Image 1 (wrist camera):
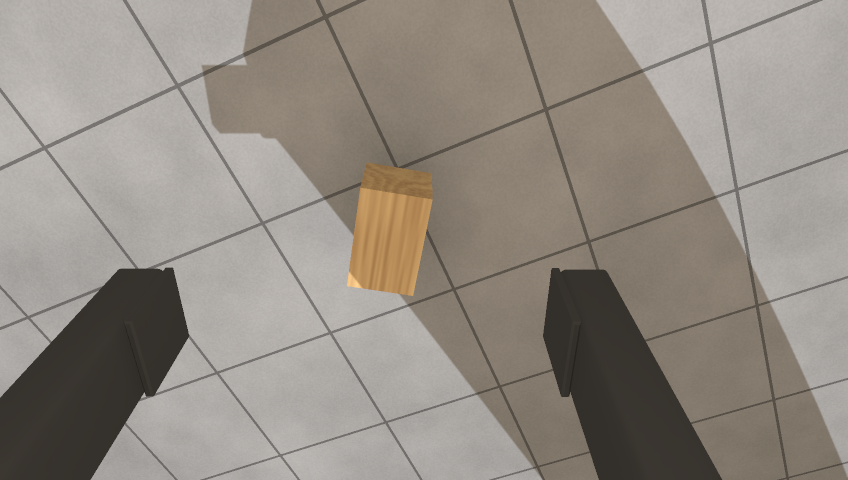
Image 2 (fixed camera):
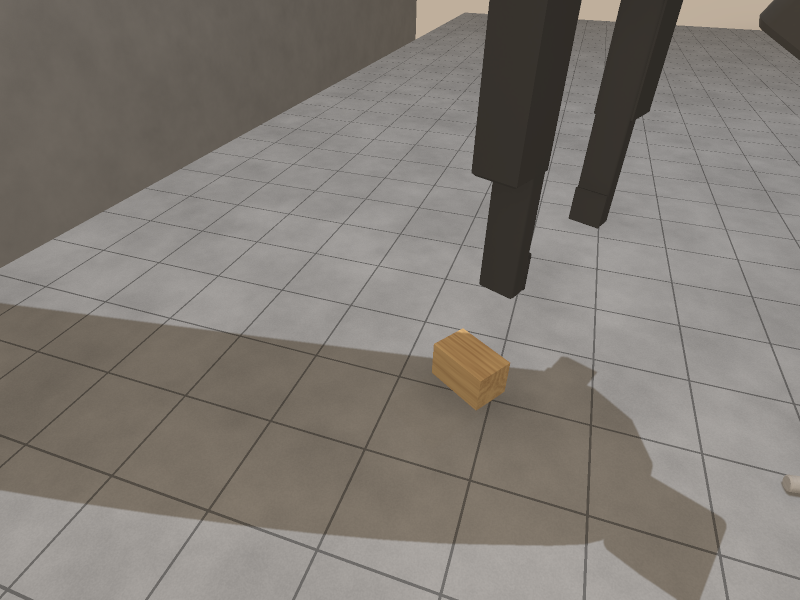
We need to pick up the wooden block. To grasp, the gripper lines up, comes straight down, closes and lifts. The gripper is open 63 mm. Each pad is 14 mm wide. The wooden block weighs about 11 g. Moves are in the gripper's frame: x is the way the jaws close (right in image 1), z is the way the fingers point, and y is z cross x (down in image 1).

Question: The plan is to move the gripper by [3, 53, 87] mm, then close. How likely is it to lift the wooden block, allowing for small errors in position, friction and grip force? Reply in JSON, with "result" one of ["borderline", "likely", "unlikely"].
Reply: {"result": "borderline"}

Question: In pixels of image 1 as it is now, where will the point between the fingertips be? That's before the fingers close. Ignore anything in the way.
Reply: [403, 287]

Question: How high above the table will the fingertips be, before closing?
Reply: 12 mm

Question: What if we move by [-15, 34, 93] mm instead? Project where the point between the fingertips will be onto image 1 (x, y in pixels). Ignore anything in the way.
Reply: [349, 231]

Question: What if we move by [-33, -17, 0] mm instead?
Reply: [151, 213]

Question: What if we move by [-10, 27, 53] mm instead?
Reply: [351, 276]

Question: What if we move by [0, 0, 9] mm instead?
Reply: [369, 274]

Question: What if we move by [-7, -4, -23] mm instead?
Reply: [297, 373]

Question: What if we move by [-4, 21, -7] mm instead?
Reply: [344, 420]

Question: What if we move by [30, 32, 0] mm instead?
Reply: [521, 437]

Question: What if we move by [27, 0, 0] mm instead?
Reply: [518, 302]
